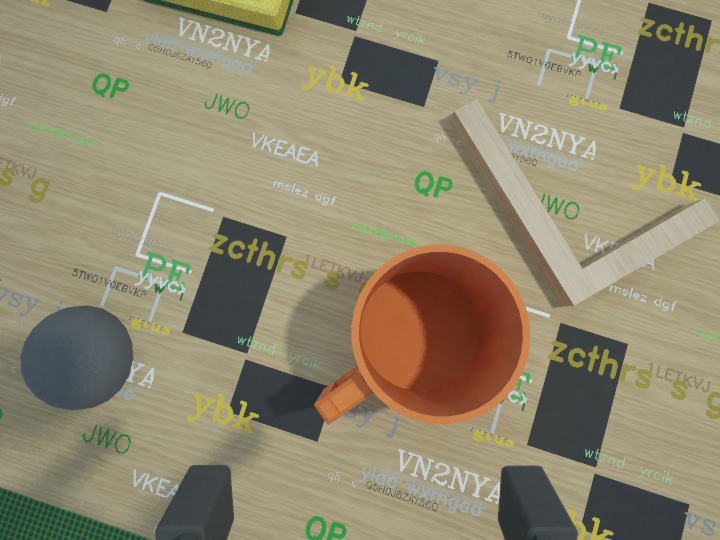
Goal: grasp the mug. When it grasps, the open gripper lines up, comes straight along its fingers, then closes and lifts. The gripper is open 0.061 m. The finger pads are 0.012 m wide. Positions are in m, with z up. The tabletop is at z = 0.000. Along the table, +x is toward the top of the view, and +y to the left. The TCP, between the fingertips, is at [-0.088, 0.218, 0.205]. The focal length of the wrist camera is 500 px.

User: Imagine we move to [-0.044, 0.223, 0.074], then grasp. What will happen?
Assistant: It's held firmly, and lifts cleanly.

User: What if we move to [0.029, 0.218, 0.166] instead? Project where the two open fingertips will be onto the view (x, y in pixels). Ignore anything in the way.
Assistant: [273, 88] and [456, 87]

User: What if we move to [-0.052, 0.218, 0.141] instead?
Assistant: [281, 330] and [449, 330]

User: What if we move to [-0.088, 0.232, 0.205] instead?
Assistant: [169, 493] and [434, 493]

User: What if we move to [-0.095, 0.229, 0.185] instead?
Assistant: [210, 492] and [437, 493]

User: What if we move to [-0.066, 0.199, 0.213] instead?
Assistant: [313, 397] and [593, 398]

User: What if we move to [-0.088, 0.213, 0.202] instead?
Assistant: [256, 489] and [516, 489]

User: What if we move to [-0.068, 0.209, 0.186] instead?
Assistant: [286, 392] and [510, 392]

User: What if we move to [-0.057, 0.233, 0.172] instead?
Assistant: [213, 349] and [415, 349]
